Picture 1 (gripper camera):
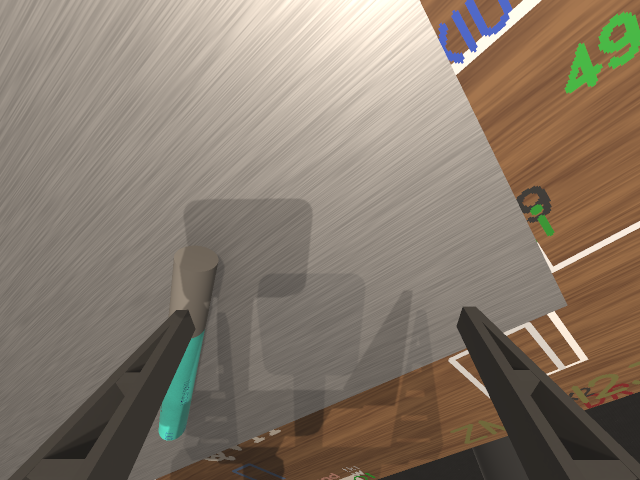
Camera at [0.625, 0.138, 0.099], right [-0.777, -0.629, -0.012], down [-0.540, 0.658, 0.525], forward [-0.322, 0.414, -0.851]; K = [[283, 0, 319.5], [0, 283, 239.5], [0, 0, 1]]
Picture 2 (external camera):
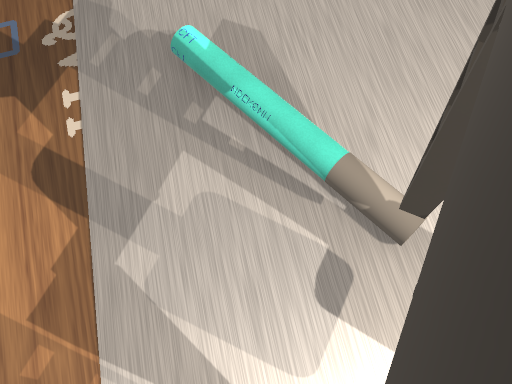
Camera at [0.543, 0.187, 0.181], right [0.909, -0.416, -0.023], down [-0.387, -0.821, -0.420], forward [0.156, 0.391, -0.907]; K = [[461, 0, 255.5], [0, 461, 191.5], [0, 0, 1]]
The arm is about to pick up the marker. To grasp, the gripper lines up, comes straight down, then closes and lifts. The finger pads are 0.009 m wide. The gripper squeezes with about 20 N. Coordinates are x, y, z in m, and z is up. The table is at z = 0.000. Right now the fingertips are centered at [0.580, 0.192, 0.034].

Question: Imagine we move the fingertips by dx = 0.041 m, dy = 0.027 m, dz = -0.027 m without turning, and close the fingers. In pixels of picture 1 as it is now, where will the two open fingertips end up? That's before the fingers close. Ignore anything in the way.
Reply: [94, 258] and [310, 254]

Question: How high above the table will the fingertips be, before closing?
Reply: 0.007 m

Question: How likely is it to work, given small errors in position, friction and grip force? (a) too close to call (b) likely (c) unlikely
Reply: b
